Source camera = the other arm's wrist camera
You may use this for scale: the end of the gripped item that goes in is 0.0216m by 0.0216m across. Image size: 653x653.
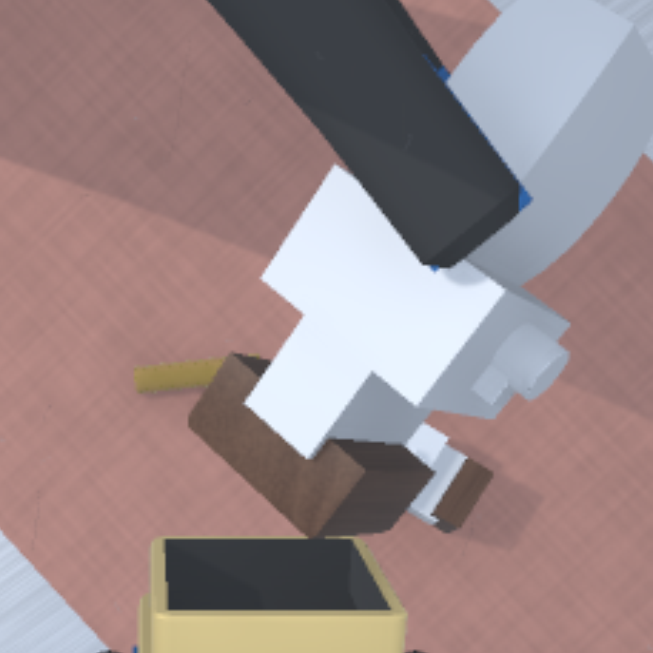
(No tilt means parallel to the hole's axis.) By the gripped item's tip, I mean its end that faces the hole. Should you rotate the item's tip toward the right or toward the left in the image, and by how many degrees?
Toward the right, 32.1°
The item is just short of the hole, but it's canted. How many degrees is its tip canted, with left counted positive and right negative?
+32.1°
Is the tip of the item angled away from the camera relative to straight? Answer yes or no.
yes
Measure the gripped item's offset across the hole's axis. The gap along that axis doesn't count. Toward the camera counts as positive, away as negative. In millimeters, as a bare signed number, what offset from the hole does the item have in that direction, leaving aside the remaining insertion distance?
-6.7
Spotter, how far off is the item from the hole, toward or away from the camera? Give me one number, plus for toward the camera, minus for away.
-6.7 mm
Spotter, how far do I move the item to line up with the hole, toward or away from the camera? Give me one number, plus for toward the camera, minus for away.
+6.7 mm
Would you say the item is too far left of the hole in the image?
No
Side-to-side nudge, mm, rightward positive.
-1.9 mm
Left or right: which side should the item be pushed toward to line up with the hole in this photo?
left
